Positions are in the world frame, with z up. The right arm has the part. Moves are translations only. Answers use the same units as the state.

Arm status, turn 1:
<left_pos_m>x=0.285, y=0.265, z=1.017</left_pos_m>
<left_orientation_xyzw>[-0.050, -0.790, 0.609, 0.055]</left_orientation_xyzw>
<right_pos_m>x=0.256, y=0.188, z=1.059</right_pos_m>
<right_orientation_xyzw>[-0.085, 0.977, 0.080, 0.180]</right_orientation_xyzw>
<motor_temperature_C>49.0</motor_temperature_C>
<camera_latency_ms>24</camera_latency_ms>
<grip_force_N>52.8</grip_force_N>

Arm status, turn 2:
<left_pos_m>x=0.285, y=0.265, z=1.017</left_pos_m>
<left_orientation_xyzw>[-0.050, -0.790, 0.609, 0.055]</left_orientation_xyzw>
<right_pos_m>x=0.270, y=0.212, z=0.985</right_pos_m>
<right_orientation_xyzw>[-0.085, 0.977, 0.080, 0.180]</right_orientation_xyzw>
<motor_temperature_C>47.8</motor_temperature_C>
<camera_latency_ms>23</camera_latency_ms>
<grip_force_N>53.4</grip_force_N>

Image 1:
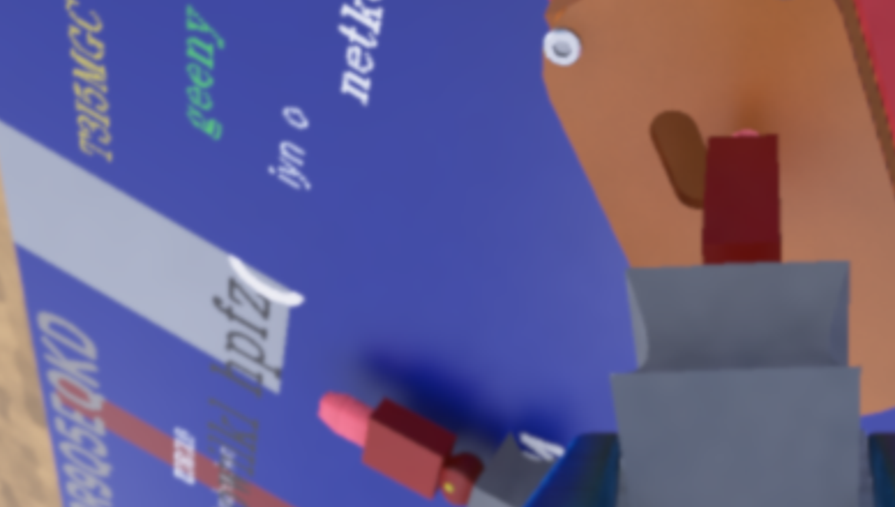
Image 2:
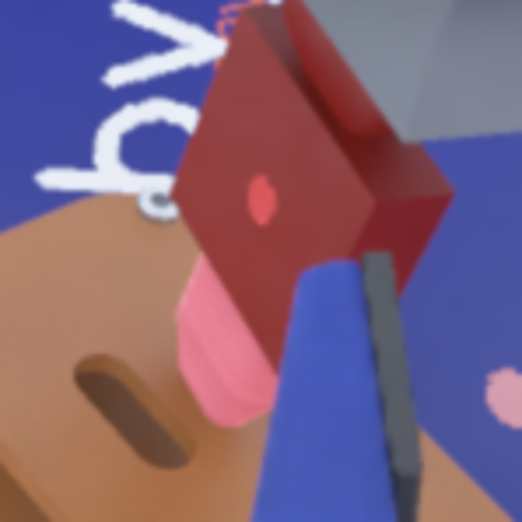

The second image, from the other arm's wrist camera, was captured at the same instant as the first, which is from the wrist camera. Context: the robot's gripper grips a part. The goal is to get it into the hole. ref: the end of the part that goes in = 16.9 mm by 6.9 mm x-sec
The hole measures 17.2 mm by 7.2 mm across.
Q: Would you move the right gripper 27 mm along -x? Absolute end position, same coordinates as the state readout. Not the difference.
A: x=0.243, y=0.212, z=0.985
